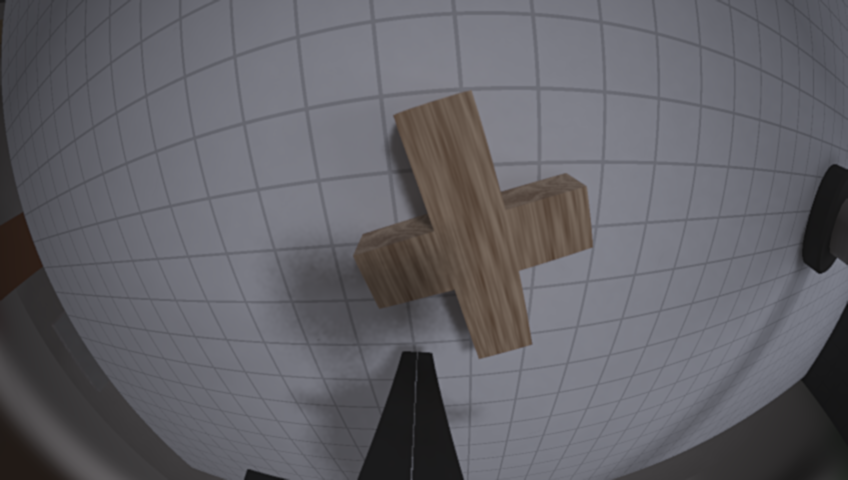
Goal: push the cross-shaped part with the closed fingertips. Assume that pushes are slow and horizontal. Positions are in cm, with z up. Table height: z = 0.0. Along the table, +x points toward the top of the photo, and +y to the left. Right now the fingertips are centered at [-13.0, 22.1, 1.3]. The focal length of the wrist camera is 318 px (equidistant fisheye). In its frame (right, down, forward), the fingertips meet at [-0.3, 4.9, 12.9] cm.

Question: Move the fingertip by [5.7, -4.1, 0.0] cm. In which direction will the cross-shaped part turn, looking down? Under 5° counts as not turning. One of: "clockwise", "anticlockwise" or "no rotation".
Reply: anticlockwise

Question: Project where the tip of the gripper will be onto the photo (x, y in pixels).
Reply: [536, 232]

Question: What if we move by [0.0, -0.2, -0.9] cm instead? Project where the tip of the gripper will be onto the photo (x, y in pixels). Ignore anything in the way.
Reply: [423, 340]

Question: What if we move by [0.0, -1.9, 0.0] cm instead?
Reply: [461, 354]

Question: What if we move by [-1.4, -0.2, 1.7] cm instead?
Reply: [421, 405]

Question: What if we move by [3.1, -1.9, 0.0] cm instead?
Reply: [467, 295]

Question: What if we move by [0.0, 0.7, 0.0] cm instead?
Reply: [400, 354]
